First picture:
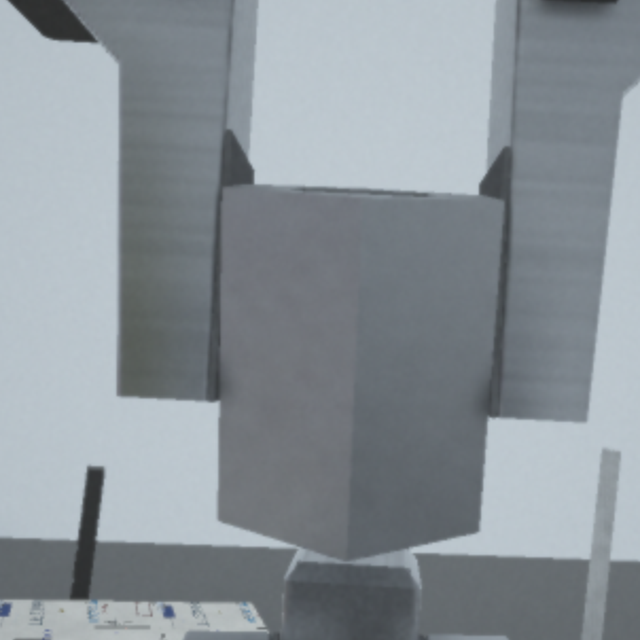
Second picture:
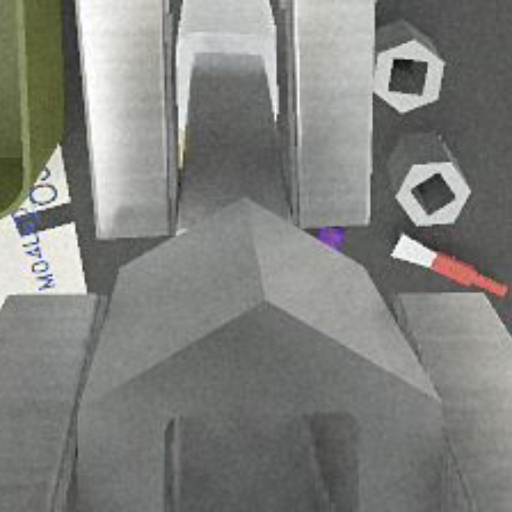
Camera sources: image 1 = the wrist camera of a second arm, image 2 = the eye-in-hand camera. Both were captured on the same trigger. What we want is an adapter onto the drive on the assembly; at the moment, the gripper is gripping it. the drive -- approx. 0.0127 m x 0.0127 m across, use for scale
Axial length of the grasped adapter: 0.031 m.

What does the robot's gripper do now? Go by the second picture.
Swing the adapter's back end 13° further from the camera, pivoting on its leading end. Move the adapter 0.7 mm to the left and 2.0 mm nearer to the camera. Then guide it straight on.
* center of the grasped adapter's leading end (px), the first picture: [350, 499]
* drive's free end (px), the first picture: [355, 552]
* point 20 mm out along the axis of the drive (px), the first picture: [367, 350]
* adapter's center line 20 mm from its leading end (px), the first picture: [359, 305]
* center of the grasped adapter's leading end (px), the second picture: [241, 336]
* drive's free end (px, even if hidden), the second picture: [233, 292]
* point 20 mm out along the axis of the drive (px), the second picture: [237, 424]
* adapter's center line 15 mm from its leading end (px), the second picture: [249, 404]
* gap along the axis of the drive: 4.9 mm
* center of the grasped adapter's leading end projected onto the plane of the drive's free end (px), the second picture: [240, 308]
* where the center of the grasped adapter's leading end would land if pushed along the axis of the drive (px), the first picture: [347, 547]
